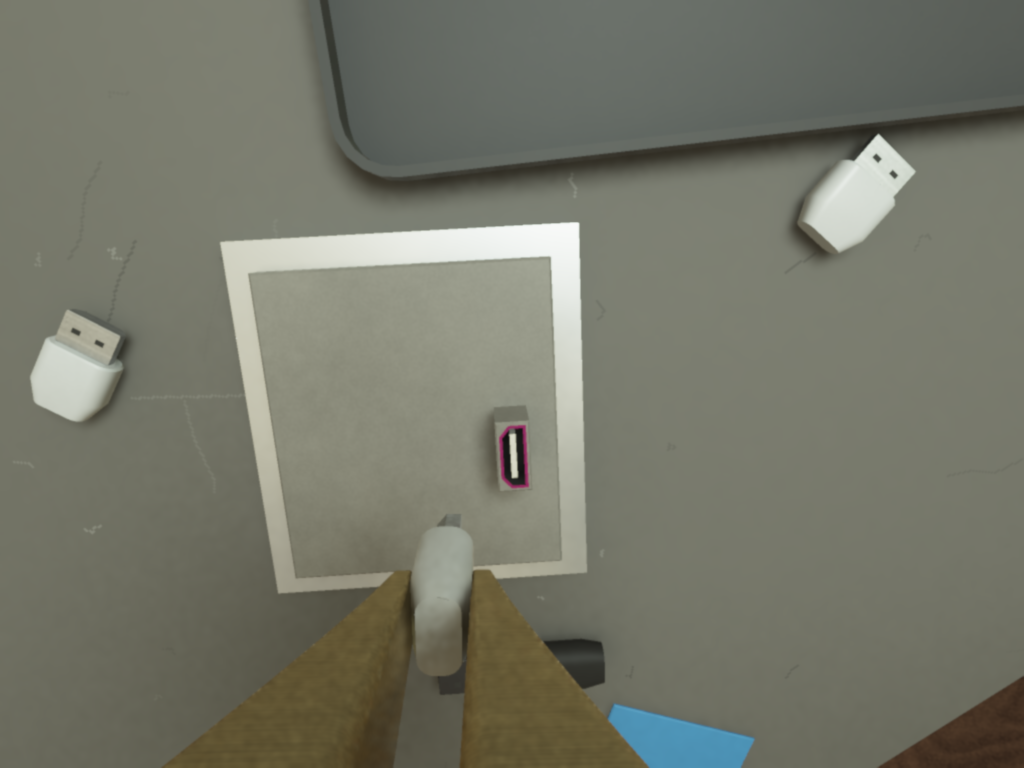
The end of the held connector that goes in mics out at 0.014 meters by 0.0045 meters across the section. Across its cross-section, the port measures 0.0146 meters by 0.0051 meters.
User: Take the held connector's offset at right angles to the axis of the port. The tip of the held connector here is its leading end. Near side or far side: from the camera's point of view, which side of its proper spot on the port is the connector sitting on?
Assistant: Far side

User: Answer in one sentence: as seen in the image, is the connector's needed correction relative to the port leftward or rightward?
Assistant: Its needed correction is rightward.

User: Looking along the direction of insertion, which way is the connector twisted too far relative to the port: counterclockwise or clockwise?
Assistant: clockwise

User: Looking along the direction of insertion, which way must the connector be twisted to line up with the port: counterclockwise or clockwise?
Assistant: counterclockwise
